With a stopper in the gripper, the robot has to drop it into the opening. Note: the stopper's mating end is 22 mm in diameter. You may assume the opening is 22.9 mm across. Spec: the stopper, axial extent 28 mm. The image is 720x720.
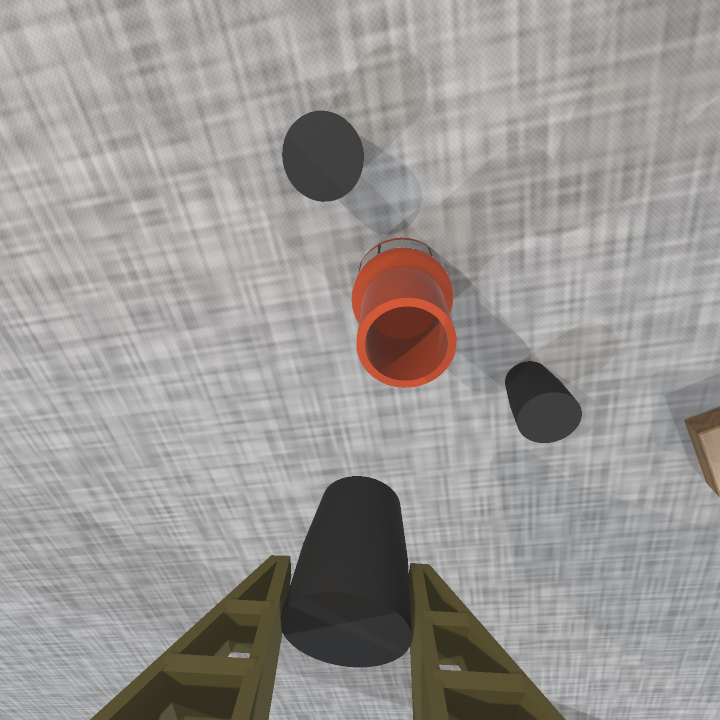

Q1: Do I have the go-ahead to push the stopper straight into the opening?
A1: Not yet. Swing the stopper's tail end 3° to the right, pivoting on its leading end. Move the stopper 11 mm to the right and 25 mm nearer to the camera. Then slide it straight in.

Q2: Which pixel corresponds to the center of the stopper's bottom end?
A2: [361, 504]

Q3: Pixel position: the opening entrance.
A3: [406, 345]

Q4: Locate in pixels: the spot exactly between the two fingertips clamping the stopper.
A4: [349, 569]

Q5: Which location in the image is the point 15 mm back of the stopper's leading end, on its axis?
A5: [353, 563]

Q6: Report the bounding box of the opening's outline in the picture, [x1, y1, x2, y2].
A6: [365, 306, 447, 380]

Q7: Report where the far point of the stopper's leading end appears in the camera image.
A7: [362, 531]

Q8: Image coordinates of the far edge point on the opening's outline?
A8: [404, 380]

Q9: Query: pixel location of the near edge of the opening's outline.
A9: [407, 306]

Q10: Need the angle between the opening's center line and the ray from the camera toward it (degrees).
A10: 26

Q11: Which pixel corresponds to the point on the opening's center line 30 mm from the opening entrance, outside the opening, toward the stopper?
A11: [411, 407]

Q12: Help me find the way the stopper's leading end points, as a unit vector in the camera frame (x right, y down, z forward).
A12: [0.10, -0.49, 0.87]

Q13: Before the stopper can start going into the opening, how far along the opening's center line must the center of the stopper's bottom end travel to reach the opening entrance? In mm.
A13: 34 mm

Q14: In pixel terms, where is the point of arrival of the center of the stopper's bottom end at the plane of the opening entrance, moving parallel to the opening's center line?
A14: [367, 418]
